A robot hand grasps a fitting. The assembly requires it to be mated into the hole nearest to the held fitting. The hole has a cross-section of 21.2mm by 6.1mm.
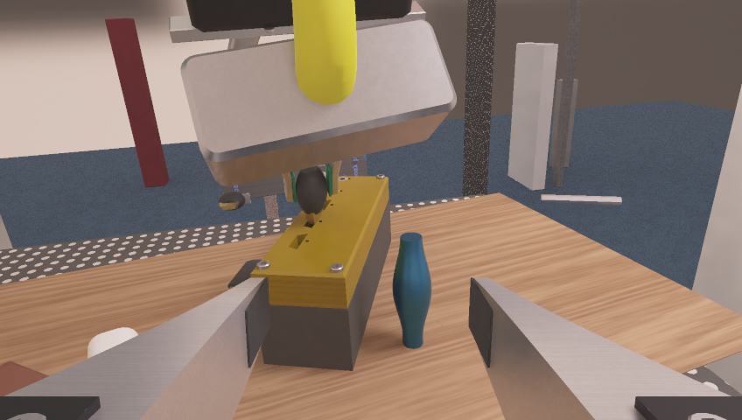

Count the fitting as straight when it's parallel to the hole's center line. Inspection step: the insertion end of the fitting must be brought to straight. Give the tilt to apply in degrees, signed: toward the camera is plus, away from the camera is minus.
4°

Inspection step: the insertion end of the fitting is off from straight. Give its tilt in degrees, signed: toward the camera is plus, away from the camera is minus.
-4°

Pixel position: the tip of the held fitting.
(315, 219)

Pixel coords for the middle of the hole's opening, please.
(311, 221)

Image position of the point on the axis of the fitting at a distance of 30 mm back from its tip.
(310, 176)

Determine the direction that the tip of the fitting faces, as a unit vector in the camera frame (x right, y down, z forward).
[0.05, 0.90, 0.43]

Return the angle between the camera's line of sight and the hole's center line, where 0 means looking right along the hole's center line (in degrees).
67 degrees

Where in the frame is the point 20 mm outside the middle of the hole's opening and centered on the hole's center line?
(308, 192)

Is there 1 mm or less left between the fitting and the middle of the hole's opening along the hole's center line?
Yes

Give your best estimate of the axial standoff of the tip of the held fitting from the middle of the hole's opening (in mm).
1 mm

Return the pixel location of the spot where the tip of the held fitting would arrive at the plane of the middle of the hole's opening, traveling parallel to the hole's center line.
(315, 220)

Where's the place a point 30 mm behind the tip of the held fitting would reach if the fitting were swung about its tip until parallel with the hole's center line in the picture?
(310, 175)

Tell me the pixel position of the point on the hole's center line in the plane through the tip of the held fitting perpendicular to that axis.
(311, 220)

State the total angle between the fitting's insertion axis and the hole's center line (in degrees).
4 degrees
